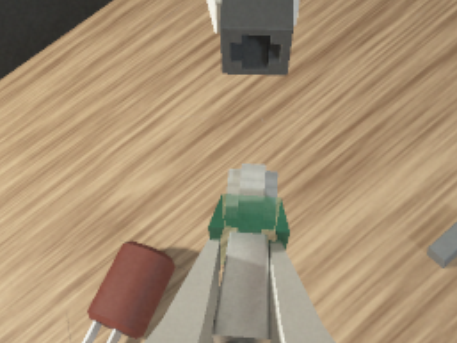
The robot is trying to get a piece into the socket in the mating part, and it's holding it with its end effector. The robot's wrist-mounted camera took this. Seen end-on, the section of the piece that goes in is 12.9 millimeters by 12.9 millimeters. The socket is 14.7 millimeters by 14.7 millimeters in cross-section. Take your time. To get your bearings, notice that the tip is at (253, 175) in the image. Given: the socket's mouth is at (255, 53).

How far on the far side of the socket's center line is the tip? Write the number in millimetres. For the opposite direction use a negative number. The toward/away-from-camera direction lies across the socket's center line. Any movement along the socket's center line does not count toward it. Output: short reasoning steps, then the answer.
Tip at (253, 175), socket at (255, 53)
Gap along the axis ≈ 38.1 mm
Pushed straight in, it lands at (255, 63)
Its miss has a component of 9.5 px away from the camera
Scale that way ≈ 2.24 px/mm
Offset = 9.5 / 2.24 = 4.2 mm
So: 4.2
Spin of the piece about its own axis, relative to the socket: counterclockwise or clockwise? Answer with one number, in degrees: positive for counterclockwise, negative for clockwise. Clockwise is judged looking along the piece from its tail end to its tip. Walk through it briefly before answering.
Across its tip, its midline runs from (230, 173) to (276, 176)
Matched to the socket, that would run from (230, 173) to (276, 176)
So it's rolled about 0°
So: 0
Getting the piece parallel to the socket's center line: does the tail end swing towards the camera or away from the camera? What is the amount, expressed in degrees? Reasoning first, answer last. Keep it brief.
If it were straight, the piece would be seen about 63° from end-on
It's seen about 62° from end-on
Its tail end leans 63 - 62 = 1° towards the camera, so its tip points away from the camera
So: 1° away
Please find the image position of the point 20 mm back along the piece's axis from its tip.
(248, 246)
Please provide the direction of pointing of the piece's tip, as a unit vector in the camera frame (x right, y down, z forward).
[0.07, -0.89, 0.45]
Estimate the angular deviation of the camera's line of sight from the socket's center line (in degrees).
49
